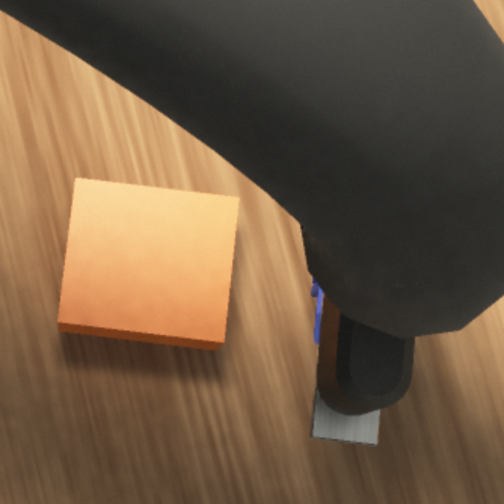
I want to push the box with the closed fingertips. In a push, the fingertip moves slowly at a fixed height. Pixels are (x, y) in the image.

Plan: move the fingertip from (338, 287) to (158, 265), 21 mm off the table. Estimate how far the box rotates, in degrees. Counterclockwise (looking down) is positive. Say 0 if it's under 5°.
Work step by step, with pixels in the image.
In the image, it goes mostly left.
The center of mass is at (147, 265).
The push's line passes through the center of mass.
Pushing left, through the center of mass, slides it with almost no turn.
Answer: 0
